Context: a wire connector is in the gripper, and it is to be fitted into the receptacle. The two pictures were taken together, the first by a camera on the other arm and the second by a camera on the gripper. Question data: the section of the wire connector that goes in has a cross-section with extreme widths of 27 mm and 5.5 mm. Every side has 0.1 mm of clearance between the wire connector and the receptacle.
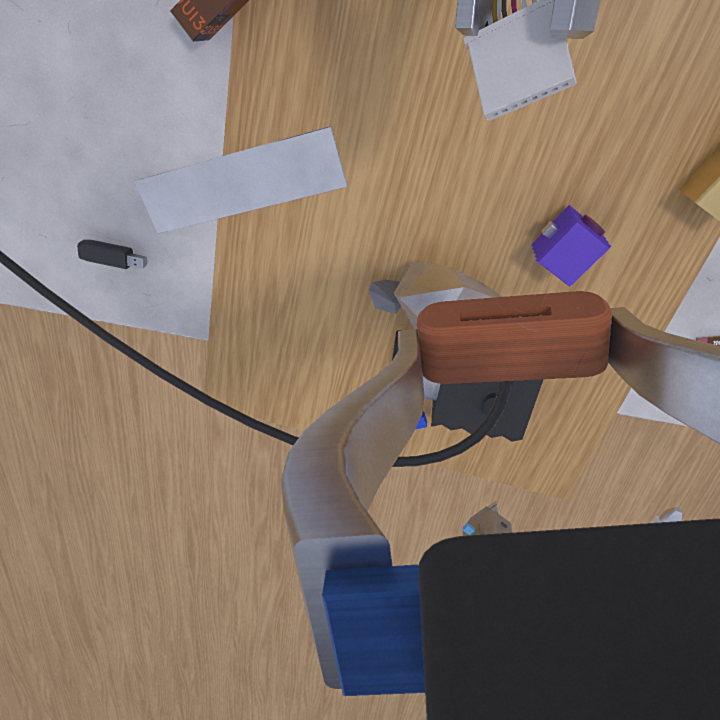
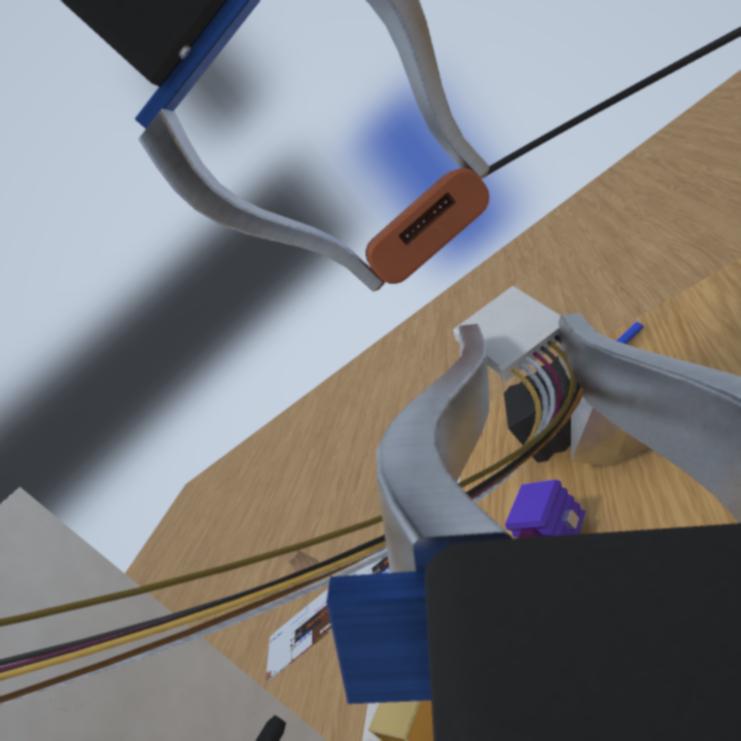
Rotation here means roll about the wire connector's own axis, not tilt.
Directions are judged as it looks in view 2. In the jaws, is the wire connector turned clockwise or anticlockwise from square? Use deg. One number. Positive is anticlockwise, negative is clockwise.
10.9
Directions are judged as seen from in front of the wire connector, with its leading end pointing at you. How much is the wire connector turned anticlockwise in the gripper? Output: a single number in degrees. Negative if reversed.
-10.9
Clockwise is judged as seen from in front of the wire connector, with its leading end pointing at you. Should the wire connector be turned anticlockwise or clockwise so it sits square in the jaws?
Anticlockwise
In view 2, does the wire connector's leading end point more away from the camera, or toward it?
Away
